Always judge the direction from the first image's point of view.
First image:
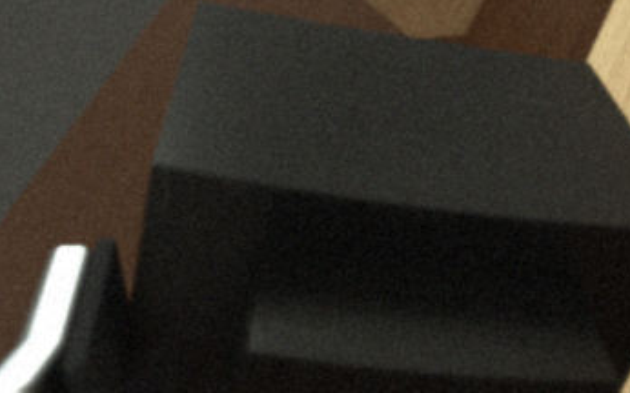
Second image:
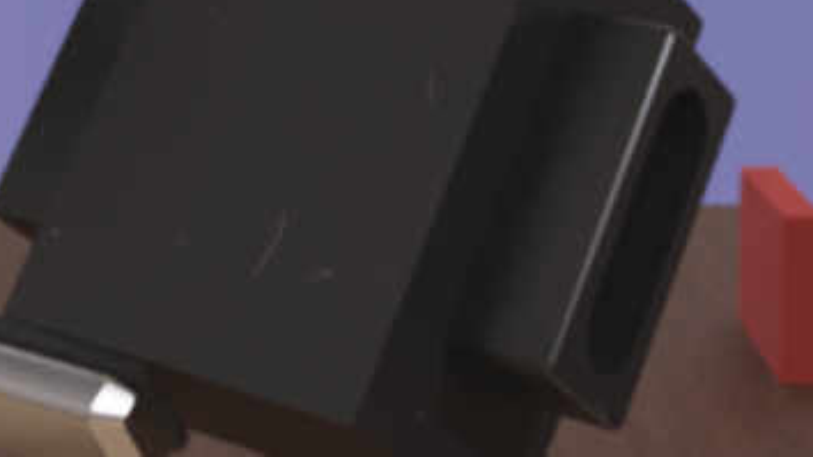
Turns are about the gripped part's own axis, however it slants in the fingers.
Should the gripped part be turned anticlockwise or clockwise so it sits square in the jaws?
anticlockwise
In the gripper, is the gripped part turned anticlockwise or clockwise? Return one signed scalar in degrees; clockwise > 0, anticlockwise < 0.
17
